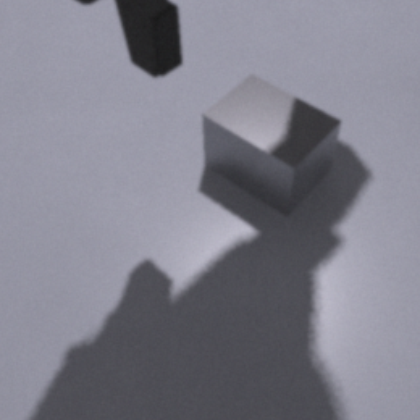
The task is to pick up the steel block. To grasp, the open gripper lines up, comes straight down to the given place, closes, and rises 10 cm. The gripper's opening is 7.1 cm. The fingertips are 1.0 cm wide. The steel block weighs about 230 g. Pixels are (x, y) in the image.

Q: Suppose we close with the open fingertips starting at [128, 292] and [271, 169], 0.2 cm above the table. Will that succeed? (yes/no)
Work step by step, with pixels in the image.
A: Way in: a finger hits the steel block at [279, 104].
Answer: no
